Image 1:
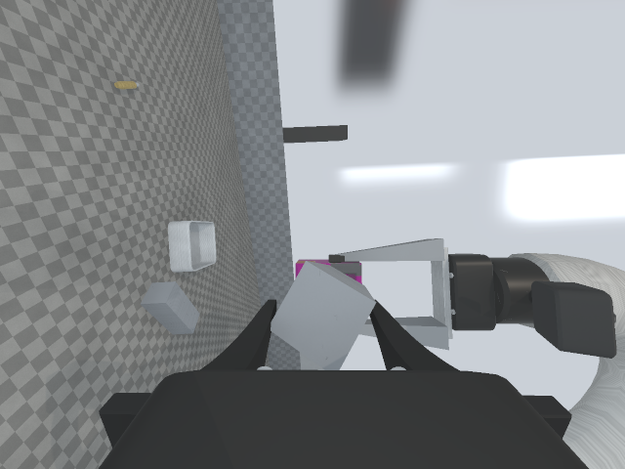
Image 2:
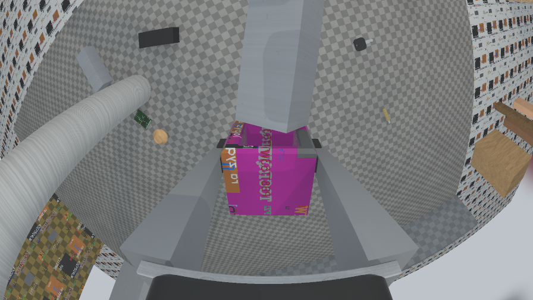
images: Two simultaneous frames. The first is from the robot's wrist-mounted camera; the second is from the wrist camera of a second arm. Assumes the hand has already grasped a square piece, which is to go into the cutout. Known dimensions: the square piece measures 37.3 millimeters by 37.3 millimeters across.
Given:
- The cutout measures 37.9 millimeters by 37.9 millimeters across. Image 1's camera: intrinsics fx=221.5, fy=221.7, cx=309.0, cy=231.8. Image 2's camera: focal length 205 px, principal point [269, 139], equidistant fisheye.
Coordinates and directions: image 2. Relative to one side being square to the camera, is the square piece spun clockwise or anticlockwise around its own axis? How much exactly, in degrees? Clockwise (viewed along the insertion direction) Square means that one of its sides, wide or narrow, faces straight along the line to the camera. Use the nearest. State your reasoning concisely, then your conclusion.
Across its tip, its midline runs from [251, 117] to [298, 128]
Square to the camera, that would run from [246, 119] to [300, 125]
So it's rolled about 27° clockwise
=> Clockwise, 27°
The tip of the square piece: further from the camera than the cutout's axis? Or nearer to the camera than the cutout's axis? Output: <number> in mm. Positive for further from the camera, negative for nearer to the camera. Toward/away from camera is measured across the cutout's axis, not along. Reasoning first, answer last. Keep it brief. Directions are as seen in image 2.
Image 2: tip at [273, 122], cutout at [269, 132]
Image 1: tip at [337, 292], cutout at [336, 293]
Let g be the gap along the axis, d the offset away from image 2's camera, and s the offset to the right in image 2
s ≈ 2.7 mm
In image 2 it looks 6.7 mm out along the axis: 0.91 g + 0.42 d = 6.7
In image 1 it looks 0.9 mm across the axis (right is positive): -0.92 d + 0.4 s = 0.9
Solving: g = 7.3 mm, d = 0.2 mm
=> 0.2
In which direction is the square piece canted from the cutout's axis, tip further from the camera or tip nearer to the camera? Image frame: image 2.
Nearer
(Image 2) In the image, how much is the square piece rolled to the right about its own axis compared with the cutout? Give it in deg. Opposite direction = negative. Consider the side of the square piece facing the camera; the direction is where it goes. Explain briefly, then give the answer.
Across its tip, its midline runs from [251, 117] to [298, 128]
Matched to the cutout, that would run from [246, 119] to [300, 125]
So it's rolled about 30° to the left
=> -30
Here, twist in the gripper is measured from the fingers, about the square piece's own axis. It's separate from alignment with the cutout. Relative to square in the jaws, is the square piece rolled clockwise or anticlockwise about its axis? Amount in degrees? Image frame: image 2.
Clockwise, 31°
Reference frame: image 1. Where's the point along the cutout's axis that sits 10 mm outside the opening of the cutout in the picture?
[337, 296]
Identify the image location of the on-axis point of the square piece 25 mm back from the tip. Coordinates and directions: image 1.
[334, 295]
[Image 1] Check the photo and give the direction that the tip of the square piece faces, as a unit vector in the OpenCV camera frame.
[0.19, 0.16, 0.97]
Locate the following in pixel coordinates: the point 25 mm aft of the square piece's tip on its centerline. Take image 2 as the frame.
[278, 86]
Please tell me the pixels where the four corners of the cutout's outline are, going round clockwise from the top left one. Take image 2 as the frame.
[245, 122], [294, 122], [299, 145], [238, 144]
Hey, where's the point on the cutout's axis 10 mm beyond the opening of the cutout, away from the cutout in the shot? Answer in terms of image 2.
[269, 118]
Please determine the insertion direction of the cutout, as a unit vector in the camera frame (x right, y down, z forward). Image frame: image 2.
[0.00, 0.89, 0.45]
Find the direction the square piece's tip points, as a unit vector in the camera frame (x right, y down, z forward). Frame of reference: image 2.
[-0.12, 0.95, 0.29]
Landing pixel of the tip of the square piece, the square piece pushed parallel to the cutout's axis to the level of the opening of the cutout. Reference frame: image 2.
[273, 132]
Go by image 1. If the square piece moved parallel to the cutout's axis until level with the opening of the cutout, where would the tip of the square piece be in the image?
[336, 291]
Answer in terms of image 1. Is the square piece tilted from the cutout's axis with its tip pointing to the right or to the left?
Right
